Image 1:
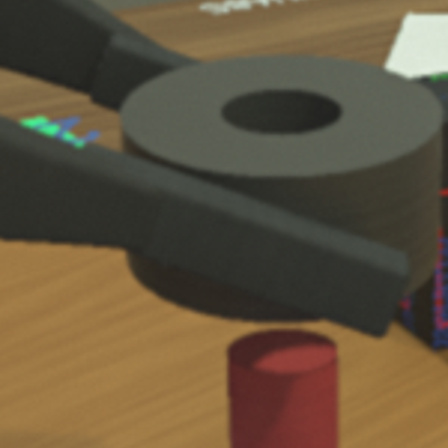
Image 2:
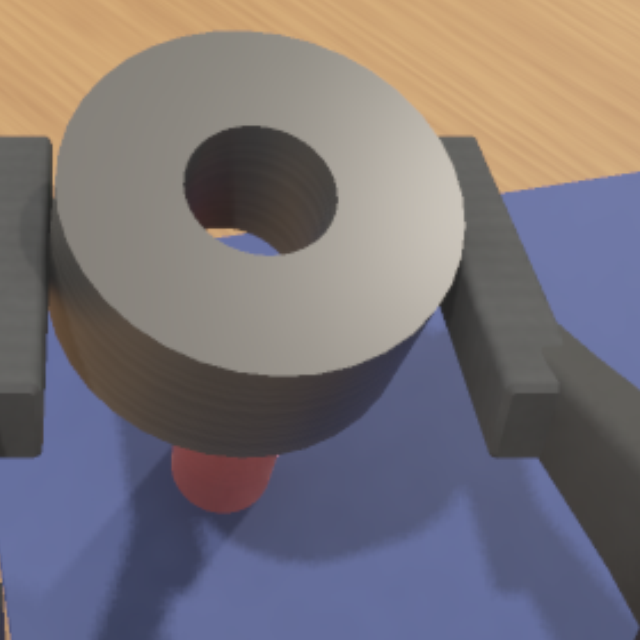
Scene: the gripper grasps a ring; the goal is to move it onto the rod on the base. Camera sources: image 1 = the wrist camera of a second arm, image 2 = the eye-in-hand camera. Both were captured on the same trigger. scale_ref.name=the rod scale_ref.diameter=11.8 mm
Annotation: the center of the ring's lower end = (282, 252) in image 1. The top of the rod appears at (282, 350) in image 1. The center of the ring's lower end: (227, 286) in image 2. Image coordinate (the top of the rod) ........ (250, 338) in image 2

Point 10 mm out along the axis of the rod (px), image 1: (280, 262)
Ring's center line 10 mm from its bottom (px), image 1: (282, 165)
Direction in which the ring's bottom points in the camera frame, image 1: [-0.01, 0.91, 0.42]
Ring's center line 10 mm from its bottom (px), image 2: (247, 228)
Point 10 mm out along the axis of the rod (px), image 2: (262, 288)
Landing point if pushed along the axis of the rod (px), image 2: (218, 335)
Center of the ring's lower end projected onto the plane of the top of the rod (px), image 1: (284, 338)
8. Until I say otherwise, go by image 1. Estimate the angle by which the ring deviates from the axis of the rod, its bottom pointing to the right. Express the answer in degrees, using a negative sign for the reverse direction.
-1
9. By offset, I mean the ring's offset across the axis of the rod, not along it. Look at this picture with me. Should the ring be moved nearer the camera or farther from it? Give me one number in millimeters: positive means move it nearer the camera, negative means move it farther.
+3 mm
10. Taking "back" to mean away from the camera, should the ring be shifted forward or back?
forward
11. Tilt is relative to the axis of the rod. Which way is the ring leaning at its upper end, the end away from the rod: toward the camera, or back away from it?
Toward the camera
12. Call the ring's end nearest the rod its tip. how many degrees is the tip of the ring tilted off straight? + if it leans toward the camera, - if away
-4°
